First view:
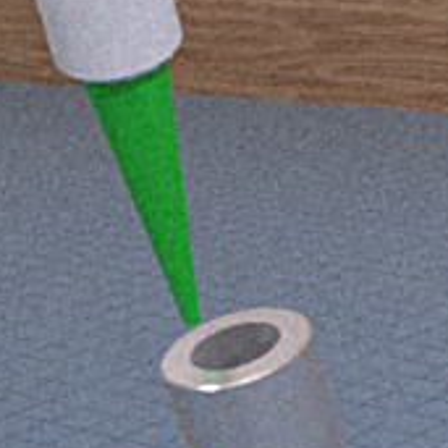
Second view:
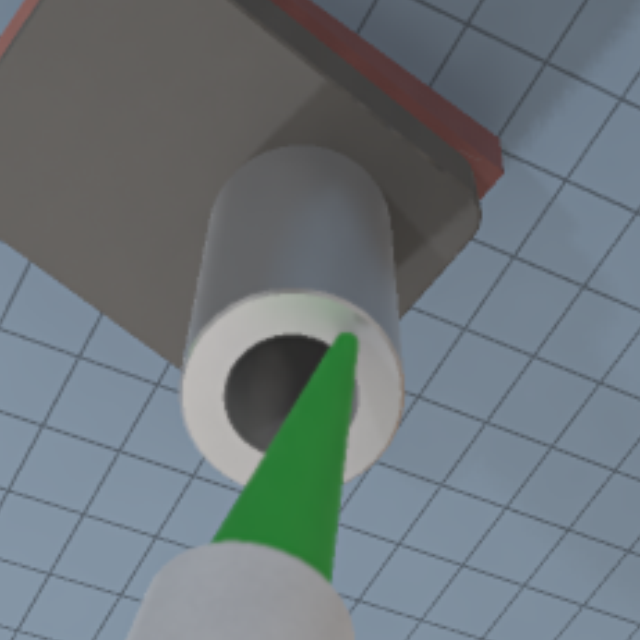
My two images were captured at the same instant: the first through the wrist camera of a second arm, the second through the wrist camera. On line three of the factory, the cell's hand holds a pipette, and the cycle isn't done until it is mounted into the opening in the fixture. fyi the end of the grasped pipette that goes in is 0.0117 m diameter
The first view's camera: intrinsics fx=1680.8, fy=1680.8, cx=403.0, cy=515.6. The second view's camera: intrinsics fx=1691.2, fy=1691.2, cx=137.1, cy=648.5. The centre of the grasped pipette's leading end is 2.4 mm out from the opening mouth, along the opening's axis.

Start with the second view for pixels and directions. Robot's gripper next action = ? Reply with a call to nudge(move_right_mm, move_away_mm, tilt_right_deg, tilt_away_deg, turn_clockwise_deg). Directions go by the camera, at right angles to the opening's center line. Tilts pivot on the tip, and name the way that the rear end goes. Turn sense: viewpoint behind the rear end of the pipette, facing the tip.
nudge(-5.3, 6.8, 10, -7, 0)

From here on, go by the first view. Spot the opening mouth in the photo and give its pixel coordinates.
(235, 345)

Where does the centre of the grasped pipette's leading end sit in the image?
(192, 321)

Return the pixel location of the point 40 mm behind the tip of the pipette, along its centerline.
(126, 76)

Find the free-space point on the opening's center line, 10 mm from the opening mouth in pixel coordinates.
(214, 284)

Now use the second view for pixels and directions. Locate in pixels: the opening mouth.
(291, 397)

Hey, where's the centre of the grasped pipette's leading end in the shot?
(346, 342)

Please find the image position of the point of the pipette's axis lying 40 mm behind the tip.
(259, 594)

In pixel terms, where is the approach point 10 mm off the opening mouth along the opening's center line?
(288, 441)

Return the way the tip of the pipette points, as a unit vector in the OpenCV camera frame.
[0.26, -0.63, 0.73]

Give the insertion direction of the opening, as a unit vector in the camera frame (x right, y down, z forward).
[0.10, -0.54, 0.84]

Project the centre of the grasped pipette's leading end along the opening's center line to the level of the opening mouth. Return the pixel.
(346, 333)

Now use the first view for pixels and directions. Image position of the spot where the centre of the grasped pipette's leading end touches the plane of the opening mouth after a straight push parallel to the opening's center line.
(197, 335)

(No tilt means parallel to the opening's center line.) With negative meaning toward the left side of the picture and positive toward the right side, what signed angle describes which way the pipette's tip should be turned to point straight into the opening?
+3°
